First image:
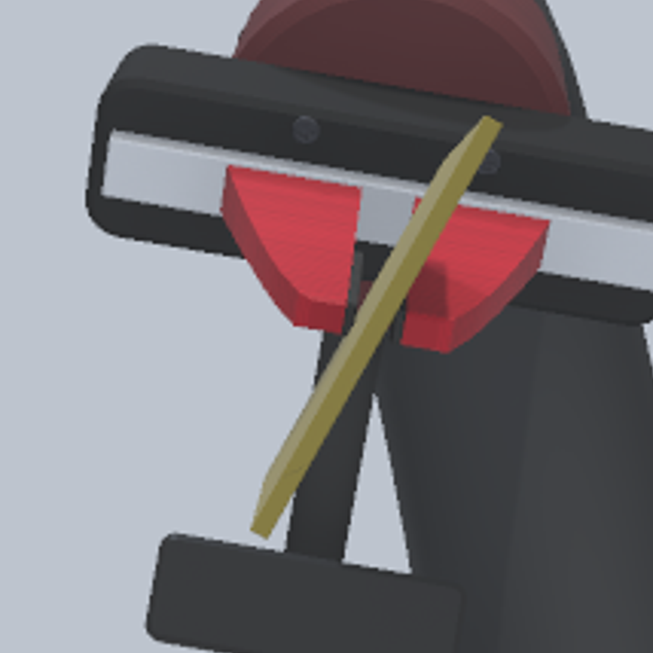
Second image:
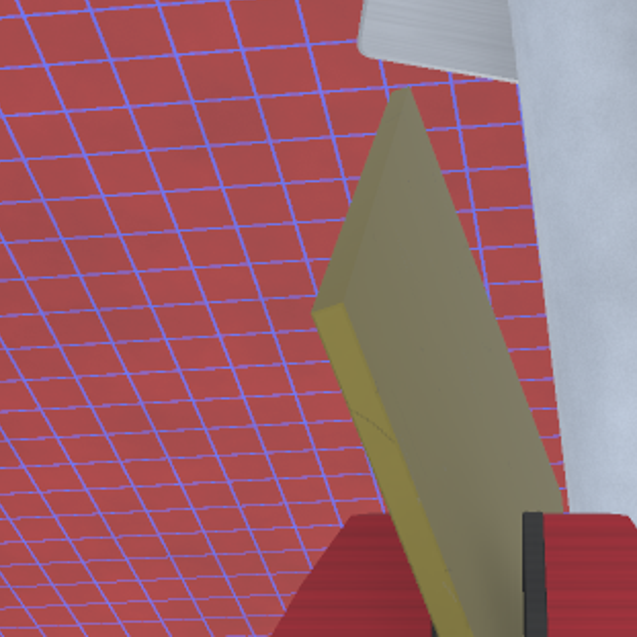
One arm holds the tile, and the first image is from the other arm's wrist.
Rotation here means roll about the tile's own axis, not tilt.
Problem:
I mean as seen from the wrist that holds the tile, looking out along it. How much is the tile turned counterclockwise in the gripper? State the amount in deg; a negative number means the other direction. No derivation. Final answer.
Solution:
19.7
